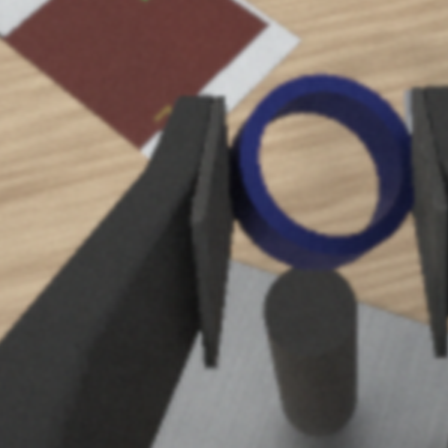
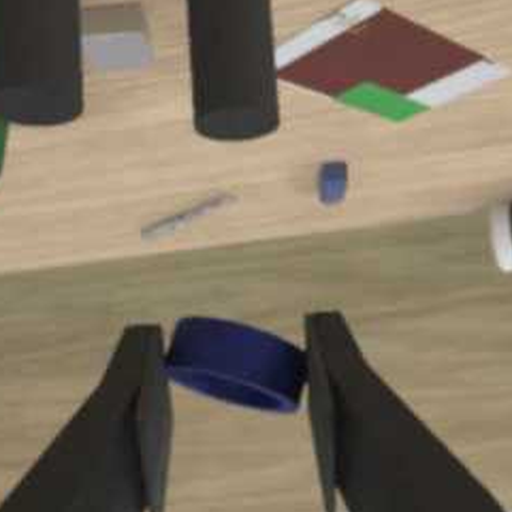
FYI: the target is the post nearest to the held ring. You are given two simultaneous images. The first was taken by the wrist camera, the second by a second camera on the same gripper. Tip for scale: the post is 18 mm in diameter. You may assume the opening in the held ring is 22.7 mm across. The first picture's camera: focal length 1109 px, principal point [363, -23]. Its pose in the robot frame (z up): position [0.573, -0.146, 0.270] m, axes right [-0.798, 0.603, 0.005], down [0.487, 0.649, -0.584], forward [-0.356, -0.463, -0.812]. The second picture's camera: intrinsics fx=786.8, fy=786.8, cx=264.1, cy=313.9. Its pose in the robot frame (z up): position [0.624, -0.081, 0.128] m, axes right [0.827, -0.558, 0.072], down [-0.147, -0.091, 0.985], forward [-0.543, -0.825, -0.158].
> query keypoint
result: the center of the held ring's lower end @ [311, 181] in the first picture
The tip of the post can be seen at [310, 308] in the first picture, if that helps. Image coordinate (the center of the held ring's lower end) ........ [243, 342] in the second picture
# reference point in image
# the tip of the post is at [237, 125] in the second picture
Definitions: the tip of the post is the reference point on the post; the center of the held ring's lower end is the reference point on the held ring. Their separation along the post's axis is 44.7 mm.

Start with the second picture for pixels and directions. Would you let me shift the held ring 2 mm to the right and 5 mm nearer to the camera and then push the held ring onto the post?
No. Swing the held ring's tail end 20 degrees to the right and 8 degrees further from the camera, pivoting on its leading end. Then make that move, and push it straight on.
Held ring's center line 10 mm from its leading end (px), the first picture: [331, 161]
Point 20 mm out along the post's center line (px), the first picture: [306, 269]
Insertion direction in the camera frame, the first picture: [-0.01, 0.58, 0.81]
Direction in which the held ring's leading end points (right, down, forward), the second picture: [0.27, -0.92, 0.29]
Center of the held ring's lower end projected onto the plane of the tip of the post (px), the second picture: [229, 135]
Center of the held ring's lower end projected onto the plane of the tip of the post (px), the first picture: [319, 281]
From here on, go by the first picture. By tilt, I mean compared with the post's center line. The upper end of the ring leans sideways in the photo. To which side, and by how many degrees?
Right, 19°
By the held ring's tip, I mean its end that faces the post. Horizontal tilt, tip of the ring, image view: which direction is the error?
Left
